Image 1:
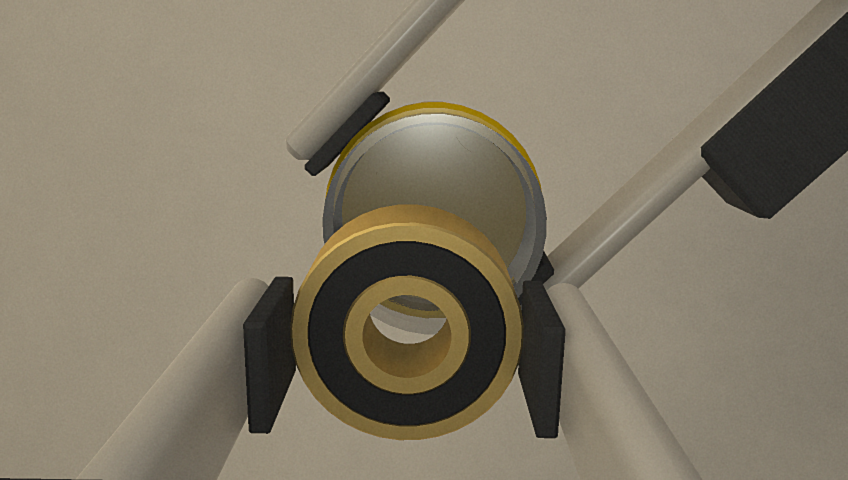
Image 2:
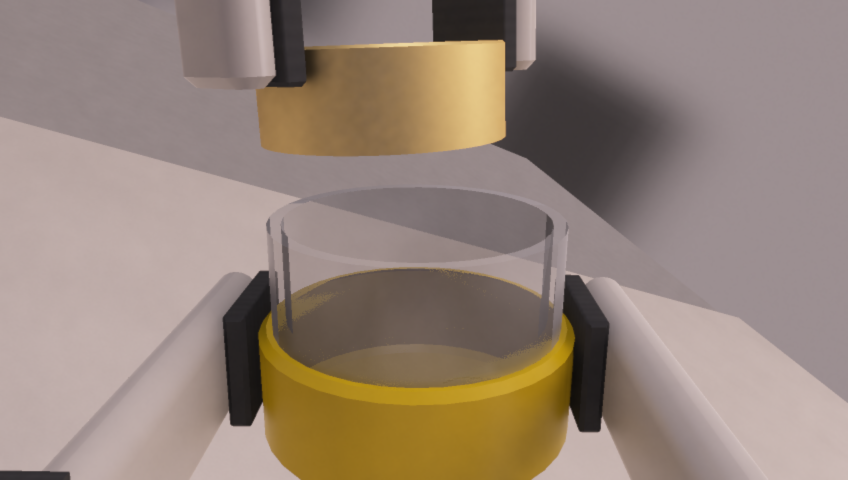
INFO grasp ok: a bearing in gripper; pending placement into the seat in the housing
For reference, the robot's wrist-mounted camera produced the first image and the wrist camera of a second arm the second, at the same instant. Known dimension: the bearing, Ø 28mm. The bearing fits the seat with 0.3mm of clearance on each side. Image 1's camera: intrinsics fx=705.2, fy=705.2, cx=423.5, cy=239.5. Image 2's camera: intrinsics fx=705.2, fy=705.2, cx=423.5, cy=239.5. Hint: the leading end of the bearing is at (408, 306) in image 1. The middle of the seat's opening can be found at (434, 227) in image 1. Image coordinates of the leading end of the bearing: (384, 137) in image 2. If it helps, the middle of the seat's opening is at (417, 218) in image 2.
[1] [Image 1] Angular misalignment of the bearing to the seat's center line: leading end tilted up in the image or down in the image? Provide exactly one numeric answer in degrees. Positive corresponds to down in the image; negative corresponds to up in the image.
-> -3

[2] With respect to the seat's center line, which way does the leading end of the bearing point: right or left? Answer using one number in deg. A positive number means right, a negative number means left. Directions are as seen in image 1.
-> 0

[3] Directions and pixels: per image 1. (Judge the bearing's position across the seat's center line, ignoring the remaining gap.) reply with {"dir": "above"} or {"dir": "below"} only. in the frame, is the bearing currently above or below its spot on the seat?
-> {"dir": "below"}

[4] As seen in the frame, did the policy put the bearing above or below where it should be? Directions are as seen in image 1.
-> Below

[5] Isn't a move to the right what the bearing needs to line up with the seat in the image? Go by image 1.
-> Yes

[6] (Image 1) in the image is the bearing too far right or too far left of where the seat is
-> too far left
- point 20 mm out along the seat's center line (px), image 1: (435, 260)
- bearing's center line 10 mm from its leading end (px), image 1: (407, 335)
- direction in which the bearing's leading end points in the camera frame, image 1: [0.00, -0.26, 0.97]
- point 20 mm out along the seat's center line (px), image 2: (418, 21)
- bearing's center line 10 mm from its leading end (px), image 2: (379, 48)
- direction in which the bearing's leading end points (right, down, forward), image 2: [0.03, 0.96, 0.26]
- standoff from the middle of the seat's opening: 7 mm
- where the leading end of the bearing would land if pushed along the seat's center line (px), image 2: (384, 196)
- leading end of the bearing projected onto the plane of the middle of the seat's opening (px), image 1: (410, 292)

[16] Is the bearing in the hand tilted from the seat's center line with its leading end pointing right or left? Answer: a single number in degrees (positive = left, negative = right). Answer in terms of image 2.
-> -2

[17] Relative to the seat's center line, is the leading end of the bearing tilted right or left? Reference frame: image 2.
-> right
